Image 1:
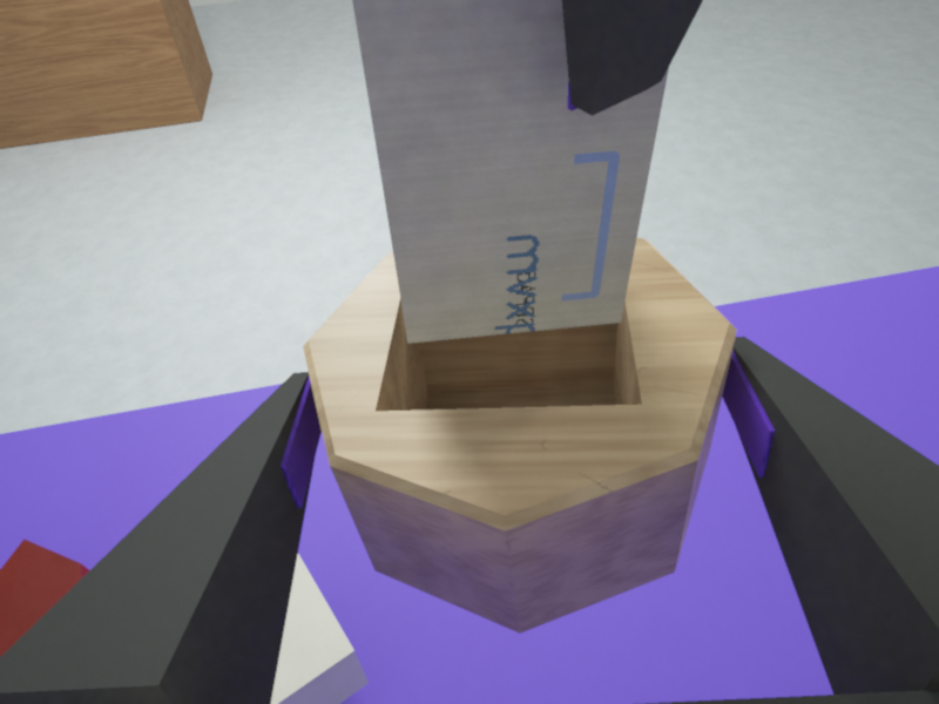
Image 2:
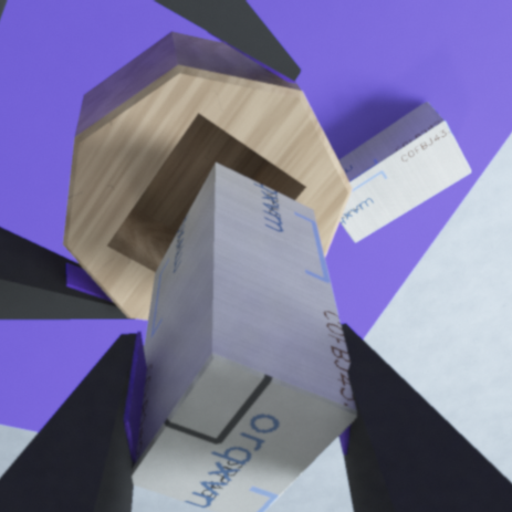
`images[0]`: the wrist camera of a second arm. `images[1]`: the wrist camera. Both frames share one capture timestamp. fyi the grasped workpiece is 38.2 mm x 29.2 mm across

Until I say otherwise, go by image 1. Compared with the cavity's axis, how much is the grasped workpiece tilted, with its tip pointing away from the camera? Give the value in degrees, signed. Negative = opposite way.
5
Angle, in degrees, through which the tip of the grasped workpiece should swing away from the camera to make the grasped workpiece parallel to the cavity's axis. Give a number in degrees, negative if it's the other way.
-5
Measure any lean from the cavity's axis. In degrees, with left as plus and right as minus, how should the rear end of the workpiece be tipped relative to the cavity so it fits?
+4°
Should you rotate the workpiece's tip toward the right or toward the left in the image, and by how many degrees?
Toward the right, 4°
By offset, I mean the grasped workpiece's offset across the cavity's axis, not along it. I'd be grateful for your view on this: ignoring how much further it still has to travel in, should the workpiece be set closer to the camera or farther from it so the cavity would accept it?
closer
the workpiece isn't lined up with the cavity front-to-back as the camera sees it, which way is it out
back, away from the camera
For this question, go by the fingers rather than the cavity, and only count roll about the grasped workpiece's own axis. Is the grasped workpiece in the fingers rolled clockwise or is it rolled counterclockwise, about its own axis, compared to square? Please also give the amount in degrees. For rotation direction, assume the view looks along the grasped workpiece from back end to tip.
31° clockwise
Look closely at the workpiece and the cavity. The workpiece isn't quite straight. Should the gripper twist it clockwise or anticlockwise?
clockwise
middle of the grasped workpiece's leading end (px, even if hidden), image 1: (504, 280)
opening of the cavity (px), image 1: (507, 335)
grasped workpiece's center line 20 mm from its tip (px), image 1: (504, 192)
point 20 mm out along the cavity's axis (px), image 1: (499, 249)
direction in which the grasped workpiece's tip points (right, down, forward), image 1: [0.04, 0.67, 0.75]
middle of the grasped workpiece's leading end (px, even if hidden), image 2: (230, 242)
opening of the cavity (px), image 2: (204, 217)
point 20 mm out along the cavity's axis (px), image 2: (211, 253)
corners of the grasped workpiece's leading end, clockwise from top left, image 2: (216, 164), (310, 209), (242, 307), (157, 271)
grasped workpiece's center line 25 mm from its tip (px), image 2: (231, 294)
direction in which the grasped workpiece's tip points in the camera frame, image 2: [0.05, -0.63, 0.77]
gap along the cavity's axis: 7.1 mm
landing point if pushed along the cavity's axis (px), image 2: (227, 229)
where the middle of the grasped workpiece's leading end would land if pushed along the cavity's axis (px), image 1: (506, 308)
